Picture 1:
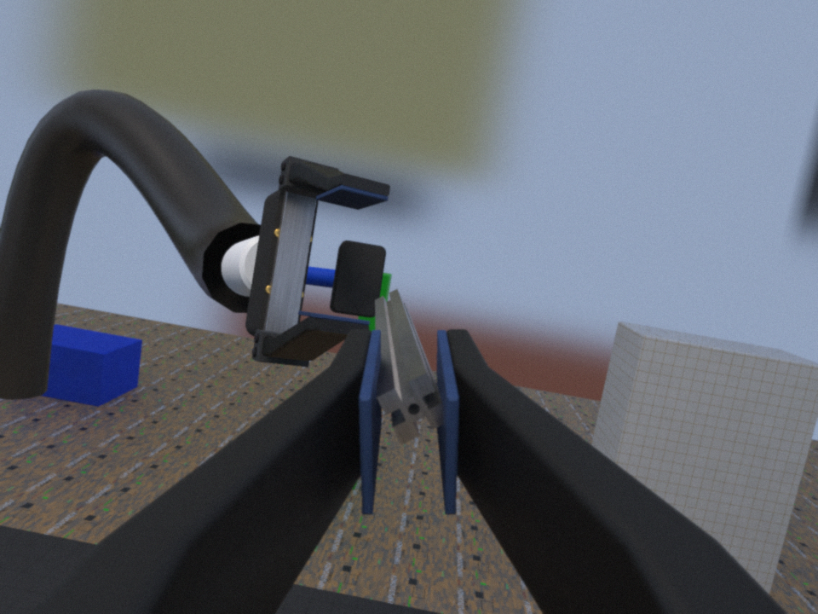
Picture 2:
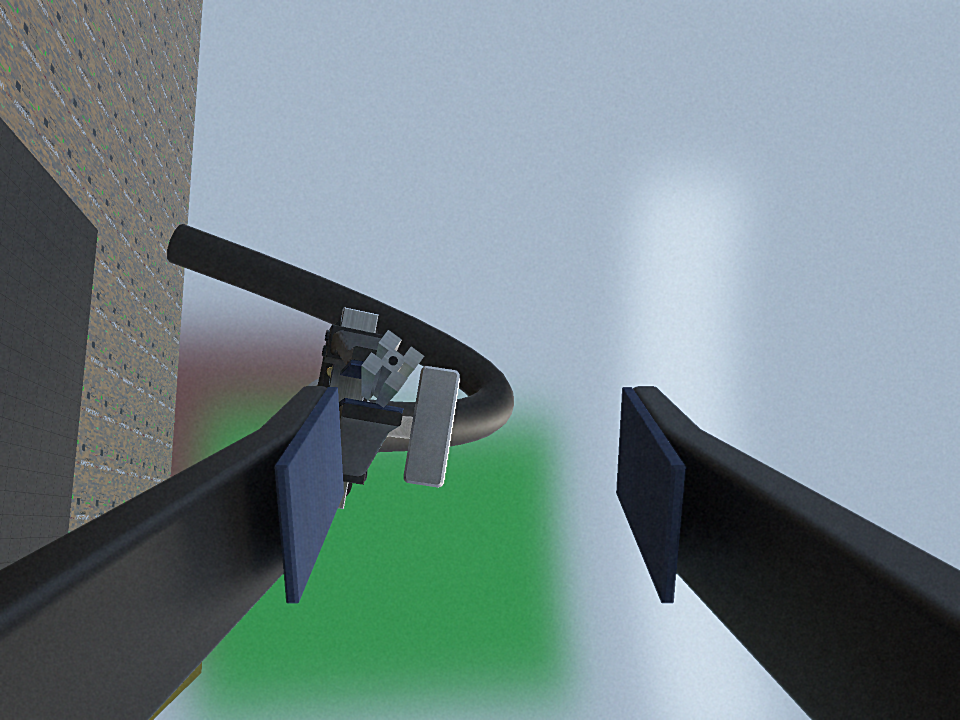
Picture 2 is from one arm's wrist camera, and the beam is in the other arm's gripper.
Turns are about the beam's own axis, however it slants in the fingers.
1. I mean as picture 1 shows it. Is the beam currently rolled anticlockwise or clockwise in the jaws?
anticlockwise
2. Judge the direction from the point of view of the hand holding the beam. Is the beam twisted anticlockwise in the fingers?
yes
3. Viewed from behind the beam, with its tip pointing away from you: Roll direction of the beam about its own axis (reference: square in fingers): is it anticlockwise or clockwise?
anticlockwise
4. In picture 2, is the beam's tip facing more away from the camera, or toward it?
toward
